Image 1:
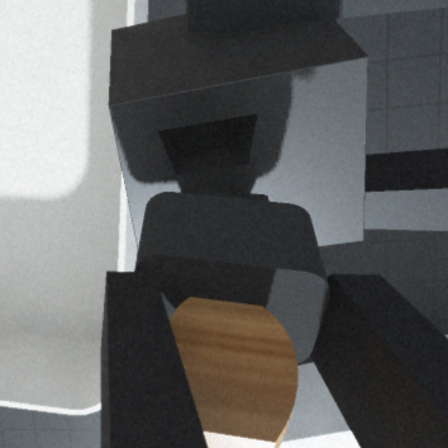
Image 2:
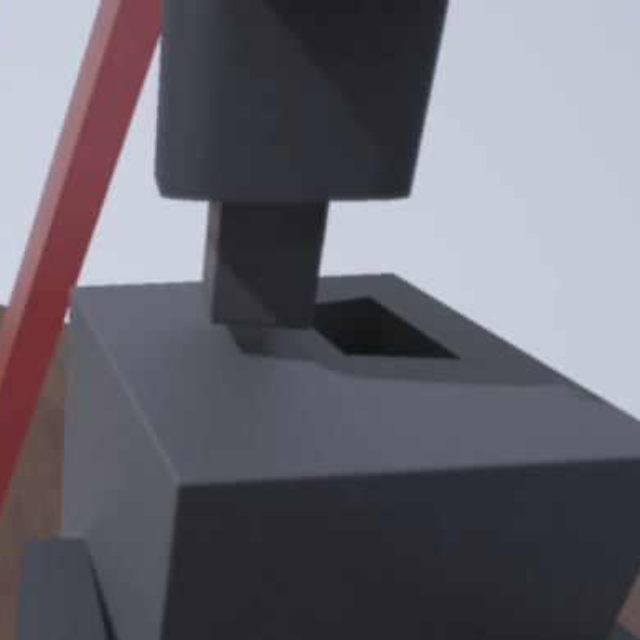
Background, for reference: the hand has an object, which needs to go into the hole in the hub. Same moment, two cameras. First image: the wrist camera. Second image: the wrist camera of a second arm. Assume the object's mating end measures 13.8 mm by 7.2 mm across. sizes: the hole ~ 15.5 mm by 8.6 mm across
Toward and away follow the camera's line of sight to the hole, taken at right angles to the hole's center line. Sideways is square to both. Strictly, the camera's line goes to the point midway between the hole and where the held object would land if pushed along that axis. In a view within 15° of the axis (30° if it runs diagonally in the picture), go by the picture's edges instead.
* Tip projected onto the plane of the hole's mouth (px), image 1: (219, 201)

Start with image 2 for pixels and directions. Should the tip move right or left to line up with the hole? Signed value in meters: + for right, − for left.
+0.009
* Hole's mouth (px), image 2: (363, 327)
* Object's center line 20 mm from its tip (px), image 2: (280, 34)
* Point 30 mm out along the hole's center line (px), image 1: (236, 257)
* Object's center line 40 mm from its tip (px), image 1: (225, 392)
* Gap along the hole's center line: 0.002 m
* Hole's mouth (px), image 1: (209, 146)

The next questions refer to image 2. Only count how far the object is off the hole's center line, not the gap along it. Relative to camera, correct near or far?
Far

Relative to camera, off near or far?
Near
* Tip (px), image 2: (249, 309)

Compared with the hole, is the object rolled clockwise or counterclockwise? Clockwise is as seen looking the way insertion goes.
Clockwise

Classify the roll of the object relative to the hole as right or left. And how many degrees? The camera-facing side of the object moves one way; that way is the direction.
Left, 14°
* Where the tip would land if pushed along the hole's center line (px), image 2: (245, 335)
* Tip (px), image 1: (220, 208)

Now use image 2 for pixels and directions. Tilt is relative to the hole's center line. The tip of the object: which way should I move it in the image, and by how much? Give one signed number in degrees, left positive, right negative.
3°

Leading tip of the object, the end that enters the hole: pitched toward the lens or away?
Toward the lens

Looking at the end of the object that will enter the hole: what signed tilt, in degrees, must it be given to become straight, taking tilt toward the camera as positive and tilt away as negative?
-6°
